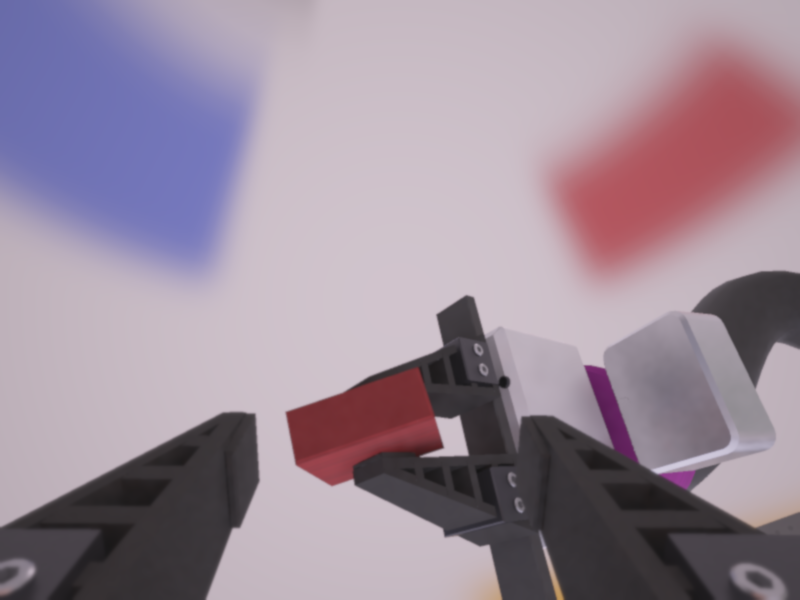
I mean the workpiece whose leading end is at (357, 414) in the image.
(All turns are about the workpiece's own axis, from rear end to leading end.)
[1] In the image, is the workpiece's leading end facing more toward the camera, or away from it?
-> toward
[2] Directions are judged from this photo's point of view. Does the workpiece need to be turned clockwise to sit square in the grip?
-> yes
